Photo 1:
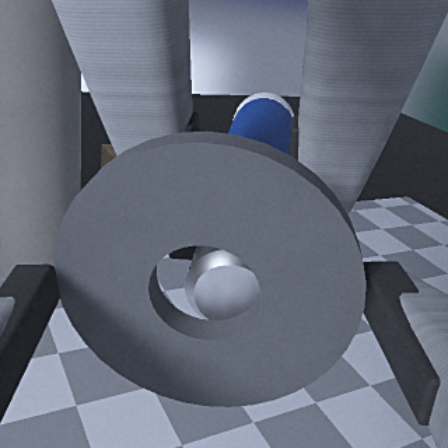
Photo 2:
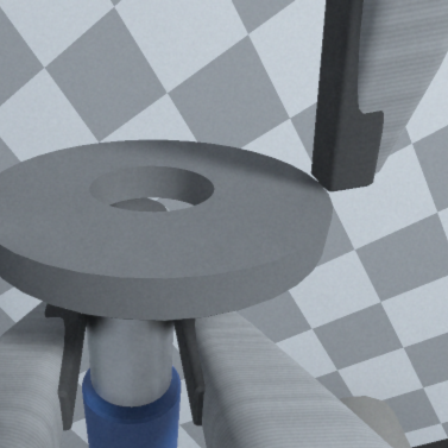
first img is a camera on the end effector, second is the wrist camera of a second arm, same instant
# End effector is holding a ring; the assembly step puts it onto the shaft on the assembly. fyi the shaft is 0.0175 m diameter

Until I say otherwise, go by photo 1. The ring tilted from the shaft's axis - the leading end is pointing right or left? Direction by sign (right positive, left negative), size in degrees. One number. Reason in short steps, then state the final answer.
Leading end at [209, 277]
10 mm back along its center line: [200, 310]
If it were straight, that would be at [200, 310]
The difference has a component of 0.0 px left
At about 6.28 px/mm, that's 0.0 / 6.28 = 0.0 mm
Its back end leans asin(0.0 / 10) = 0° that way
=> 0

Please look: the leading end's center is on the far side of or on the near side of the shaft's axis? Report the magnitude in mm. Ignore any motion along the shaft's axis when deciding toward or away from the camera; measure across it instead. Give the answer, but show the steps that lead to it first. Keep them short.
Photo 1: leading end at [209, 277], shaft at [230, 297]
Photo 2: leading end at [151, 220], shaft at [127, 211]
Let g be the gap along the axis, d the offset away from photo 1's camera, and s the offset to the right in photo 1
s ≈ -4.5 mm
In photo 1 it looks -2.8 mm out along the axis: 0.58 g + 0.82 d + 0.04 s = -2.8
In photo 2 it looks -1.5 mm out along the axis: 0.91 g + 0.4 d + 0.08 s = -1.5
Solving: g = 0.2 mm, d = -3.4 mm
=> near side, 3.4 mm
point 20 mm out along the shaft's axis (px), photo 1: [215, 375]
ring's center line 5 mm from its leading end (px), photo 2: [151, 190]
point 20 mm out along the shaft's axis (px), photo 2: [123, 80]
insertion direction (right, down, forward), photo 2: [0.01, 0.83, 0.56]
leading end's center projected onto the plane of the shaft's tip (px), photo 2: [151, 221]
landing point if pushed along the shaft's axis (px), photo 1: [209, 276]
